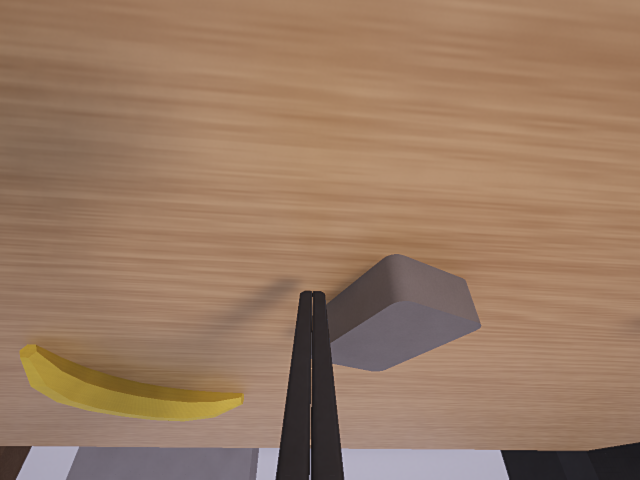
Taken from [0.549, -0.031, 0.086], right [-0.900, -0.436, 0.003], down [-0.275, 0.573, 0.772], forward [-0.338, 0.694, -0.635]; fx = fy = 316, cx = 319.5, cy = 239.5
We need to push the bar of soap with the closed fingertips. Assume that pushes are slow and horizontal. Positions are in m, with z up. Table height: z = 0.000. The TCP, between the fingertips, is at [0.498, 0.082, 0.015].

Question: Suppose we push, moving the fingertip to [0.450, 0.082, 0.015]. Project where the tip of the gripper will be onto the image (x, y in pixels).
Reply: [400, 314]

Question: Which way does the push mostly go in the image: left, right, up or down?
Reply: right

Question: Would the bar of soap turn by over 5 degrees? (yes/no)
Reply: yes

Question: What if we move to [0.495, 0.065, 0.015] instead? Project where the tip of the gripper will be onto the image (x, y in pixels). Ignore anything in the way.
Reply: [336, 276]

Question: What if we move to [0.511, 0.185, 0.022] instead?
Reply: [227, 372]
